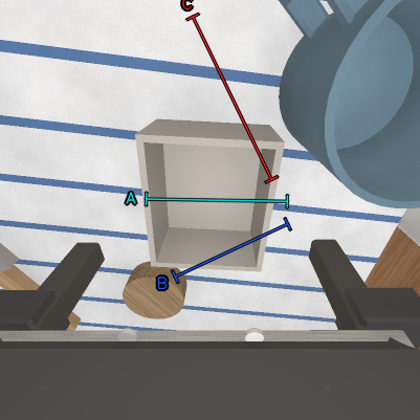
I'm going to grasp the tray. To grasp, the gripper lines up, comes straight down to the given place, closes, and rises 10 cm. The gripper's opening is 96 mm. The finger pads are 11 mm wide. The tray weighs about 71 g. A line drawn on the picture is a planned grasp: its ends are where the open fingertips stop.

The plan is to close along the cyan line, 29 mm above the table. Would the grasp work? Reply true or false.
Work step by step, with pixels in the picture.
Open fingertips: [146, 199] and [287, 201]
Way in: clear.
The fingers overlap it by 18 mm from their tips.
Width at the pads: 78 mm
Once gripped, the pads press on it head-on.
Weight: about 71 g
Center of mass: [210, 193], 1 mm horizontally from the middle of where it's gripped
The pads can hold that.
Answer: true
